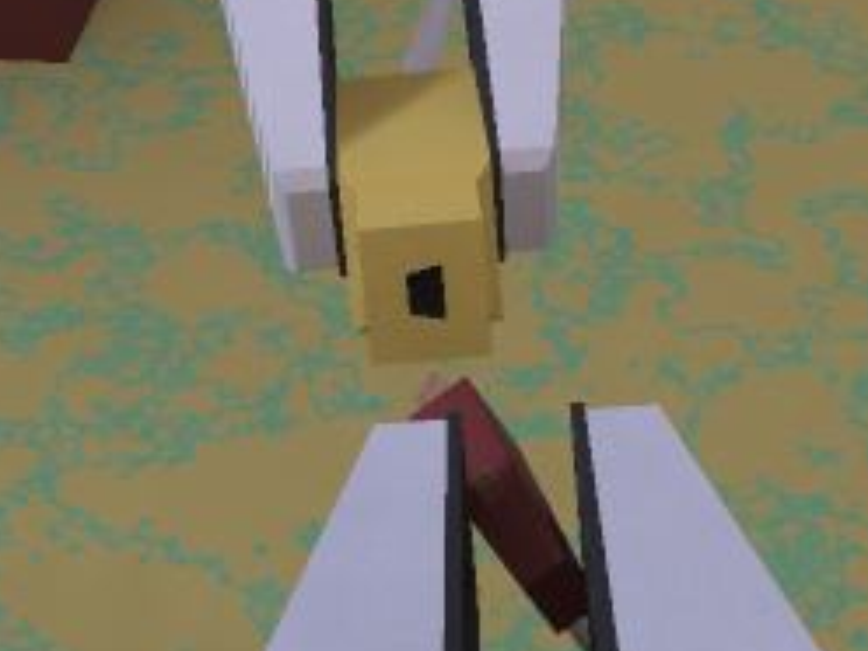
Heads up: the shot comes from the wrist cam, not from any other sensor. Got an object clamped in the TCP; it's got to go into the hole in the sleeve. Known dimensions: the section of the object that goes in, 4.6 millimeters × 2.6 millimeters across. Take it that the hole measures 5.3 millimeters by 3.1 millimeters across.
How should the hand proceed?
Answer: Tilt the object's back end 12 deg to the left, pivoting on its tip. Roll it 29 deg clockwise, as seen from its back end. Then slide it straight in.
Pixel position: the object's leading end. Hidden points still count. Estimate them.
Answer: (436, 399)
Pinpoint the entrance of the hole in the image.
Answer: (426, 293)
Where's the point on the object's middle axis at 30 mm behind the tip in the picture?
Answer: (554, 585)
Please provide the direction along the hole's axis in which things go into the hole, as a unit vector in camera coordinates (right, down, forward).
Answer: [-0.01, -0.30, 0.95]
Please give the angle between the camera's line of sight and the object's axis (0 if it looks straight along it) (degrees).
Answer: 28 deg
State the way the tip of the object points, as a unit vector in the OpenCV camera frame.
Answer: [-0.22, -0.24, 0.95]
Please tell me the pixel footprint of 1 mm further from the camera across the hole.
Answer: 10.8
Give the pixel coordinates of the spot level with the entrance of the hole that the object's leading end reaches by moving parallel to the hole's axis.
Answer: (426, 297)
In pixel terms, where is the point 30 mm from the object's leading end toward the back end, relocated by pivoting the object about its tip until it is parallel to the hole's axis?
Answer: (458, 614)
